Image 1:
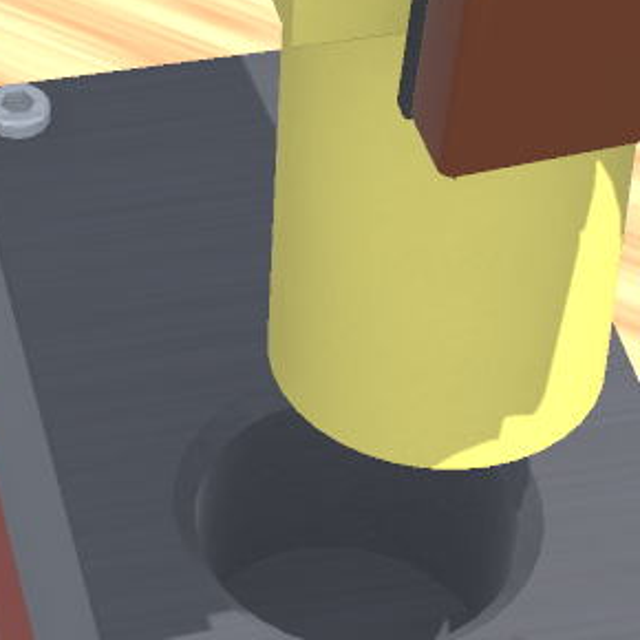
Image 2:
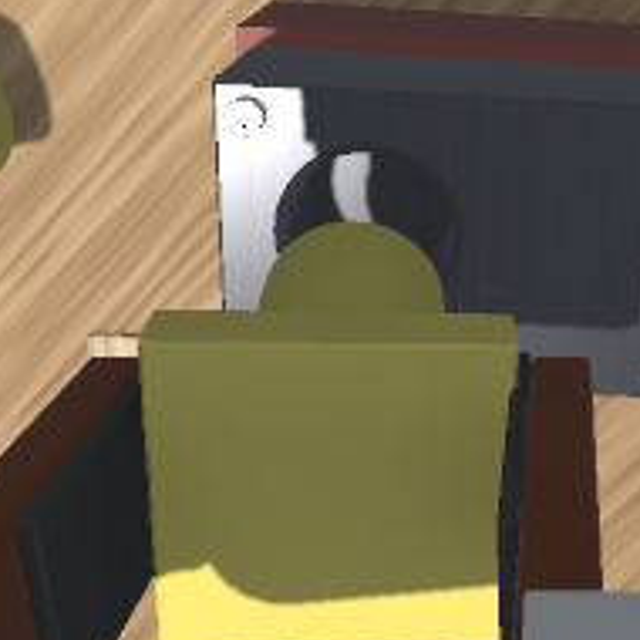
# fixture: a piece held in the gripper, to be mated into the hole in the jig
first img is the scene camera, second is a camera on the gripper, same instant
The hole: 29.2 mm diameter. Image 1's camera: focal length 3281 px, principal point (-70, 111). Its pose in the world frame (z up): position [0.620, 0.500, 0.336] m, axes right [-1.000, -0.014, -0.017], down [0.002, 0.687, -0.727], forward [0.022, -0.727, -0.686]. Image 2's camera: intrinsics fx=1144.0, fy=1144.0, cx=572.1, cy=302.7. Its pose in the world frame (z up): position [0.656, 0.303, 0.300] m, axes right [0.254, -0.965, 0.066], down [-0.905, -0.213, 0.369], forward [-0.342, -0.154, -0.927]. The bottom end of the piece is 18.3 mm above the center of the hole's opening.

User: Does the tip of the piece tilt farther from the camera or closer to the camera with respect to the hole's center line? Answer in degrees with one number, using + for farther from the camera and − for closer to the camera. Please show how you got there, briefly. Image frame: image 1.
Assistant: If it were straight, the piece would be seen about 43° from end-on
It's seen about 46° from end-on
Its tail end leans 46 - 43 = 3° farther from the camera, so its tip points closer to the camera
Answer: -3

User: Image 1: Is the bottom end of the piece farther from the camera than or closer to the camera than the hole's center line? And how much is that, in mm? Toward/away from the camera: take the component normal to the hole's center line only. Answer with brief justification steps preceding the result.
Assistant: Image 1: tip at (434, 365), hole at (358, 506)
Image 2: tip at (354, 301), hole at (369, 235)
Let g be the gap along the axis, d the offset away from image 1's camera, and s the offset to the right in image 1
s ≈ 5.1 mm
In image 1 it looks 12.8 mm out along the axis: 0.64 g + 0.76 d - 0.01 s = 12.8
In image 2 it looks 0.9 mm across the axis (right is positive): 1.0 d - 0.09 s = 0.9
Solving: g = 18.5 mm, d = 1.4 mm
Answer: 1.4 mm farther

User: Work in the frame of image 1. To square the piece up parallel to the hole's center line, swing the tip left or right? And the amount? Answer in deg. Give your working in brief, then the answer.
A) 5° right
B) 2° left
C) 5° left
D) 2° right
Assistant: Tip at (434, 365)
20 mm back along its center line: (450, 190)
If it were straight, that would be at (455, 202)
The difference has a component of 7.0 px left
At about 12.29 px/mm, that's 7.0 / 12.29 = 0.6 mm
Its tail end leans asin(0.6 / 20) = 2° that way, so its tip points right
Answer: B

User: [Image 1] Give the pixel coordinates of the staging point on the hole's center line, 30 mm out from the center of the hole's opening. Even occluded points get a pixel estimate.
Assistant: (384, 276)

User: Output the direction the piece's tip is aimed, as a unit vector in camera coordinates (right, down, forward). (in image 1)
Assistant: [0.03, 0.77, 0.63]

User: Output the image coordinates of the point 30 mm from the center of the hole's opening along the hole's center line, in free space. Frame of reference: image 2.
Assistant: (349, 297)

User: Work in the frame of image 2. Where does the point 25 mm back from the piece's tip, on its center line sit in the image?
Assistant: (348, 365)

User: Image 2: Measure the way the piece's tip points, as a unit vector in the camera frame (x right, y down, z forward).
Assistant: [-0.14, -0.37, 0.92]

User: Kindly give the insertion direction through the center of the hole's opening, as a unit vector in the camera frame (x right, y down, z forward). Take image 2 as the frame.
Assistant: [-0.07, -0.37, 0.93]

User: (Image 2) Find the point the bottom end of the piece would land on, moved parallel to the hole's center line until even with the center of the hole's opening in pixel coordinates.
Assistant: (366, 263)

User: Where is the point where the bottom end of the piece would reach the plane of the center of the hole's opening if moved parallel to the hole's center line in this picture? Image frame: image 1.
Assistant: (416, 502)
